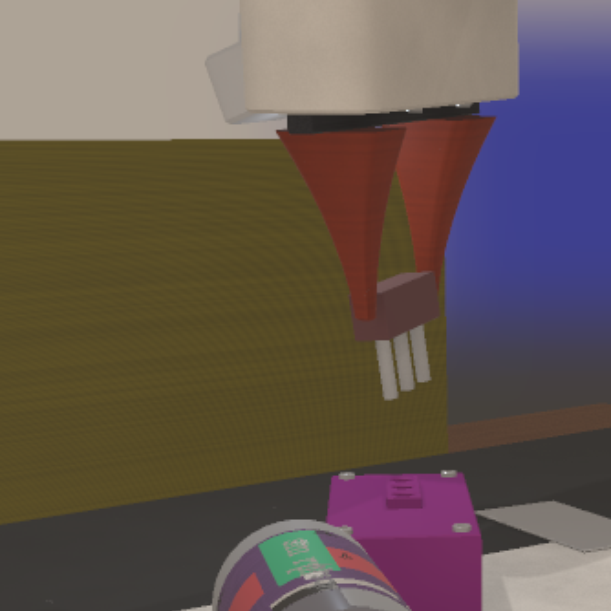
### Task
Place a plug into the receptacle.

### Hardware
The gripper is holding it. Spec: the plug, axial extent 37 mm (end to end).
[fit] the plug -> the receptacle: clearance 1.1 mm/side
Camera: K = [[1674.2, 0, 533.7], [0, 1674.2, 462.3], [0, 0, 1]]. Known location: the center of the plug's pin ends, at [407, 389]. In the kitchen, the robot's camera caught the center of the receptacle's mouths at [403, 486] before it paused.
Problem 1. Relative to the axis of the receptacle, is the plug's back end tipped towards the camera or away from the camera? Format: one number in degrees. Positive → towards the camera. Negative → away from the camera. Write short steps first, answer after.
If it were straight, the plug would be seen about 82° from end-on
It's seen about 78° from end-on
Its back end leans 82 - 78 = 4° towards the camera, so its bottom points away from the camera
=> 4
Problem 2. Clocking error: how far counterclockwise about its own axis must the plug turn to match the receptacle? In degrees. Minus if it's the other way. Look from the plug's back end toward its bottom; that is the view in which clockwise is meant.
30
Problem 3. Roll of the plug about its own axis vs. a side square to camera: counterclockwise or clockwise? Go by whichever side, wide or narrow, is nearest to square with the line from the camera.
clockwise
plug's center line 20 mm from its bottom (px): [399, 331]
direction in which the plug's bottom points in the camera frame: [0.12, 0.96, 0.26]
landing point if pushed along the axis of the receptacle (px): [409, 465]
